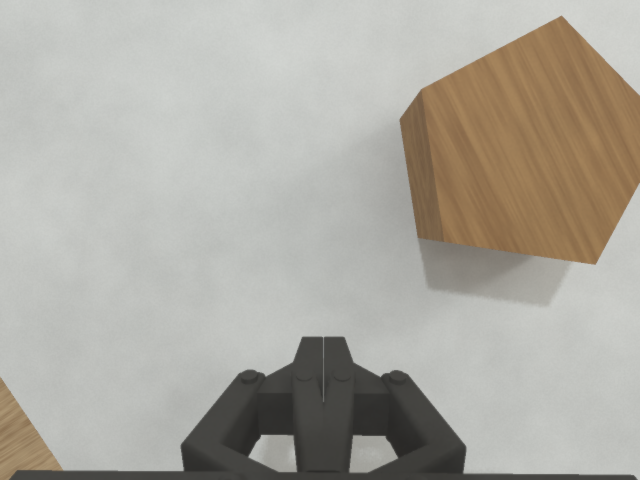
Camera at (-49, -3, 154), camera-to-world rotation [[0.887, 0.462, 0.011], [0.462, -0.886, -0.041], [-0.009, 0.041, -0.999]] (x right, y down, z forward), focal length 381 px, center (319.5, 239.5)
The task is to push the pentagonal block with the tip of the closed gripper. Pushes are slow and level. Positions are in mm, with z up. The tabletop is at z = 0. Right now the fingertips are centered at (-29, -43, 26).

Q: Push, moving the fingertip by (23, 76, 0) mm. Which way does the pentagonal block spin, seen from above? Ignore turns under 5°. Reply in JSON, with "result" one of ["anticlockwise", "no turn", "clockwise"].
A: {"result": "no turn"}

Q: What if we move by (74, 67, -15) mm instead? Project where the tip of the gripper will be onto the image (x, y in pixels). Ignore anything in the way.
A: (580, 275)
